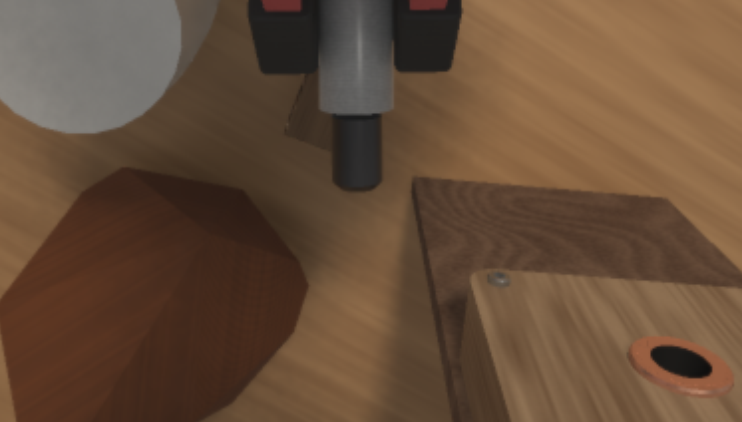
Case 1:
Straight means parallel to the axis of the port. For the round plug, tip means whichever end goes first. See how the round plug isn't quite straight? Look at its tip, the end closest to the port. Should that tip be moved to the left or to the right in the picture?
Left

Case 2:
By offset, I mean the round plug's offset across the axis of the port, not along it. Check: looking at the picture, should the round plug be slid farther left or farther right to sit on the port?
Farther right

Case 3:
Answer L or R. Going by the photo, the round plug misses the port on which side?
L

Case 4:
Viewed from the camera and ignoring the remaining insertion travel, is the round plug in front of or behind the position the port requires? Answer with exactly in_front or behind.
behind

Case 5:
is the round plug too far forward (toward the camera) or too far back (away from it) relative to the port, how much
too far back, 5.0 mm

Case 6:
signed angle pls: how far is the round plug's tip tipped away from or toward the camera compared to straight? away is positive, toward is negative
-2°

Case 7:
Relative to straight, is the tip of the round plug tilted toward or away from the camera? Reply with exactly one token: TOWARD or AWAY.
TOWARD
